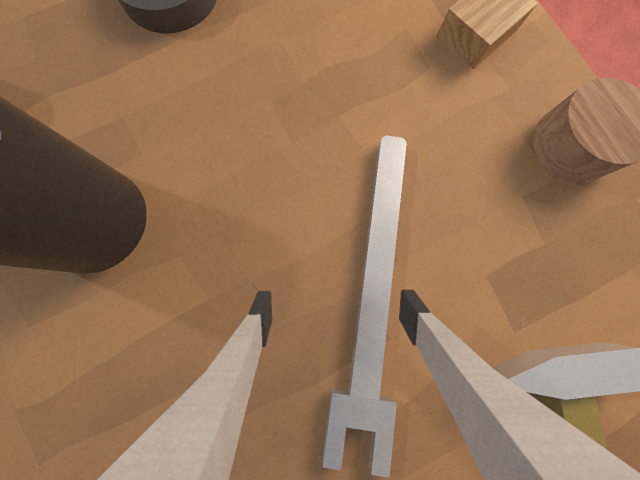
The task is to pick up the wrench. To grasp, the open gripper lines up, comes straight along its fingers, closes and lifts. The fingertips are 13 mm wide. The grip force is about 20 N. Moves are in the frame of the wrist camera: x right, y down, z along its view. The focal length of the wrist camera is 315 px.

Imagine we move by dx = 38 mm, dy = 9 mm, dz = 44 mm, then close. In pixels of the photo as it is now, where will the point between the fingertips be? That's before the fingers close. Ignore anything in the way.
[396, 304]

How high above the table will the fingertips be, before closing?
7 mm

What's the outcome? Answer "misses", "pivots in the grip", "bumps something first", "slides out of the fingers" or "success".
success

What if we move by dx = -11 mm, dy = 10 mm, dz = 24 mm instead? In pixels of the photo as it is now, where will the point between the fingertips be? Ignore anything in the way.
[312, 314]

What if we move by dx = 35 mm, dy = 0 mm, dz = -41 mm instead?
[446, 331]
